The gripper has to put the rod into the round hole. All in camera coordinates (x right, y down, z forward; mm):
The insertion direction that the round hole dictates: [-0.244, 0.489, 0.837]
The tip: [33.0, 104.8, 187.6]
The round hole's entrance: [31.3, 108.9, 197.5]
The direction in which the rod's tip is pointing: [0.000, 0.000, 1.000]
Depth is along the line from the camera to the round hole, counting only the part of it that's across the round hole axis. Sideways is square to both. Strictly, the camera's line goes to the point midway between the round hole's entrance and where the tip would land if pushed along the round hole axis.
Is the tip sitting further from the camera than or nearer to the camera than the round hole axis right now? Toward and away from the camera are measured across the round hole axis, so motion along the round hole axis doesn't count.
Nearer

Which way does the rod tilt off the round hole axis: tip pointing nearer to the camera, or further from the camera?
Further

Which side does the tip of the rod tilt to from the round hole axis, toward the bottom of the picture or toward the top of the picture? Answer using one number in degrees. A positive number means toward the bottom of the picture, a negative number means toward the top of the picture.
-29

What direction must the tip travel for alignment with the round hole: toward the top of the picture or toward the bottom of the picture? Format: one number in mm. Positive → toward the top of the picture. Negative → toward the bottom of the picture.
1.4
